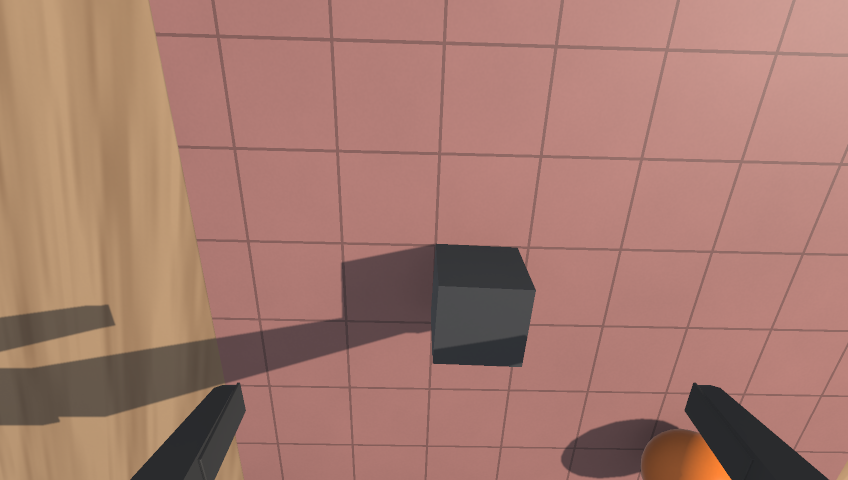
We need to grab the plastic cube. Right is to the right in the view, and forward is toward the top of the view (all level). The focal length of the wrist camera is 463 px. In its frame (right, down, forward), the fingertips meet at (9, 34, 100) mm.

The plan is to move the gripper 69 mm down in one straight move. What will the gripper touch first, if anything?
The table
